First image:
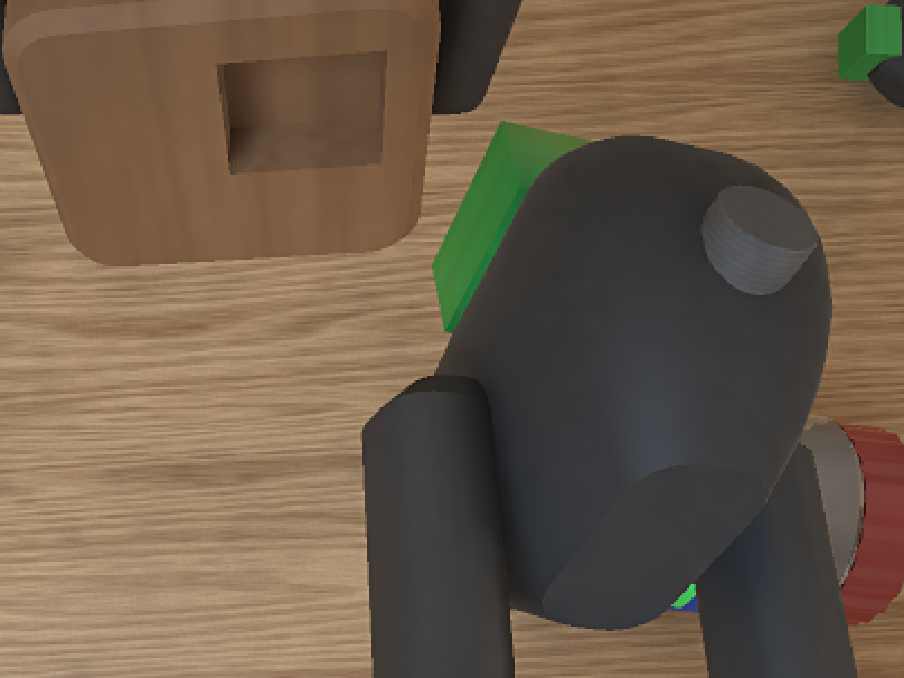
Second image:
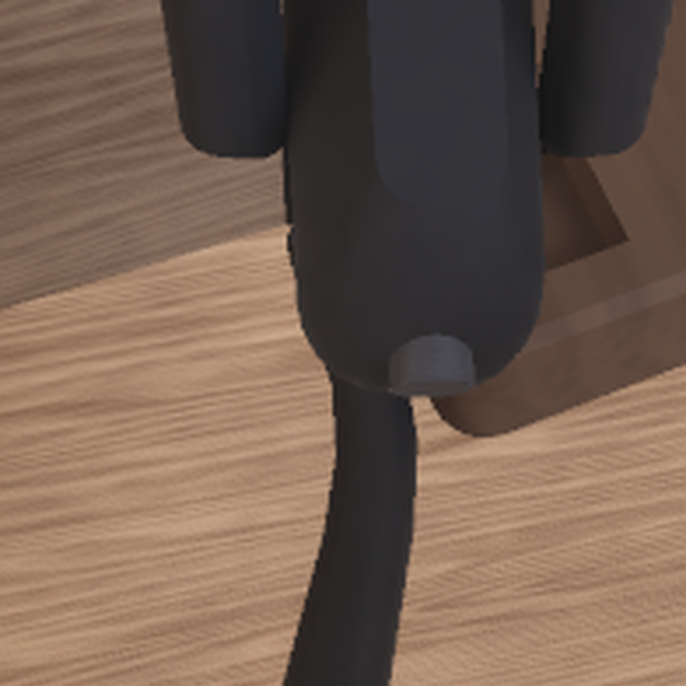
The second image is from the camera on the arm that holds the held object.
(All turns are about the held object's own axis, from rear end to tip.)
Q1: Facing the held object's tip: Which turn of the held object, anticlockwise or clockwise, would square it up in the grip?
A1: anticlockwise
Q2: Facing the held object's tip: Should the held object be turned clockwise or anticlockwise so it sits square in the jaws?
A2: anticlockwise
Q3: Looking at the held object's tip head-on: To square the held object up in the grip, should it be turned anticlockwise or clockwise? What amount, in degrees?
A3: anticlockwise, 2.2°
